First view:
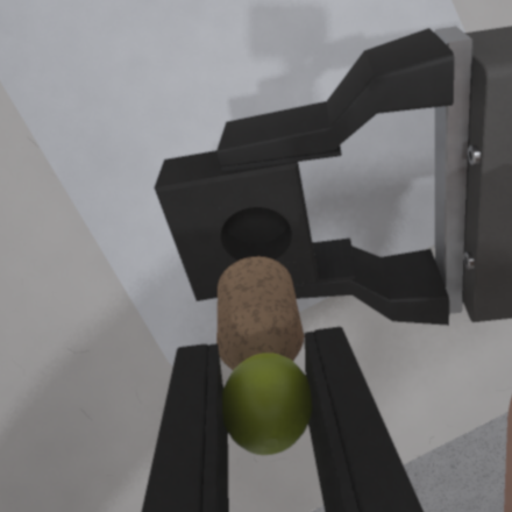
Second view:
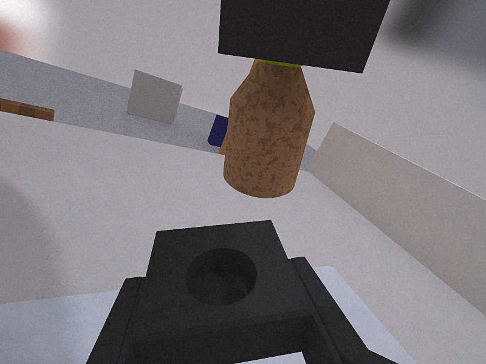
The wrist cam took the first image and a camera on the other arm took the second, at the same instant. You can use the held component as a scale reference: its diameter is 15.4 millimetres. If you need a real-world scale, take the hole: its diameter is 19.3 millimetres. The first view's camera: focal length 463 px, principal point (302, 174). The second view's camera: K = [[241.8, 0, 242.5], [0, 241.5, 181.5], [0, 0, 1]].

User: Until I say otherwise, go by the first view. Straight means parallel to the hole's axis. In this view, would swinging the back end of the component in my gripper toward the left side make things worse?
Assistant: No
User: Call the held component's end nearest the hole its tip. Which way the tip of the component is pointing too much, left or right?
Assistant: It points too much to the left.
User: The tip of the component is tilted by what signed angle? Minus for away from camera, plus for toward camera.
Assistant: -7°
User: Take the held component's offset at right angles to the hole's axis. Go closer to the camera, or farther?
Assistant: Farther.
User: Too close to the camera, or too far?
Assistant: Too close.
